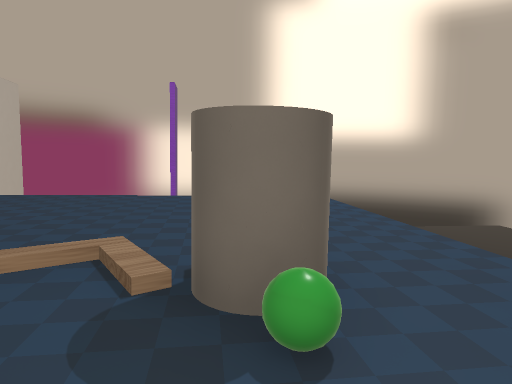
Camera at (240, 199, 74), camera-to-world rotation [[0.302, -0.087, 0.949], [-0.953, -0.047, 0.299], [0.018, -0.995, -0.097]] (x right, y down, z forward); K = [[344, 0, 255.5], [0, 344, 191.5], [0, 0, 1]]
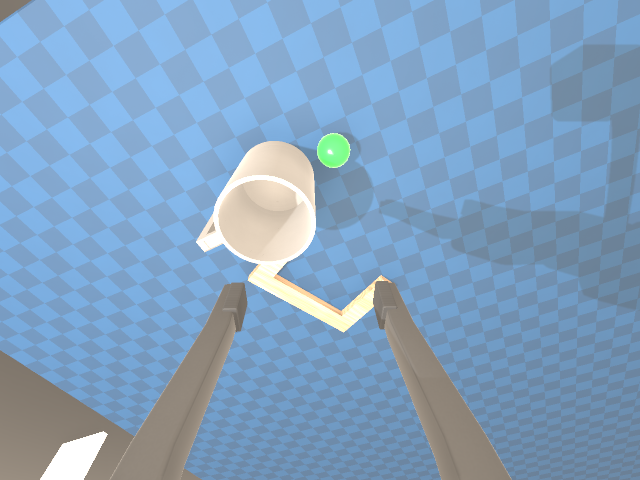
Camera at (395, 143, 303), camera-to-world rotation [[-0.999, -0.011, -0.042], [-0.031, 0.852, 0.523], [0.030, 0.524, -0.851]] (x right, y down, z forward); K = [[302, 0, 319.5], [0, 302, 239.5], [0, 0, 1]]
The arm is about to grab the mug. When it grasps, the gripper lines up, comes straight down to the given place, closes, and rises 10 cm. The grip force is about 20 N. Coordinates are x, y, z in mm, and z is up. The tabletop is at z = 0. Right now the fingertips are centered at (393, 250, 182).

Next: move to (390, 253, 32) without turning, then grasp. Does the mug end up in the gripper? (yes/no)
yes
